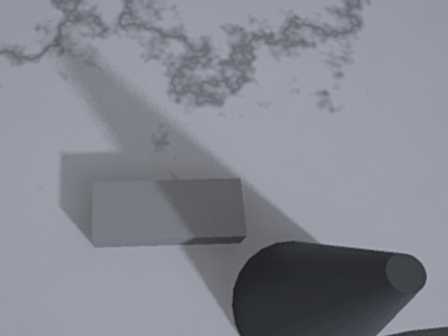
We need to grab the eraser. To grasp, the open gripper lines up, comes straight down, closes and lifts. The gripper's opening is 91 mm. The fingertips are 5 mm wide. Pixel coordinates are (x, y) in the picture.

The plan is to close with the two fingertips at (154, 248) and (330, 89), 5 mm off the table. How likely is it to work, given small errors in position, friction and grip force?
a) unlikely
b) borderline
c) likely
b
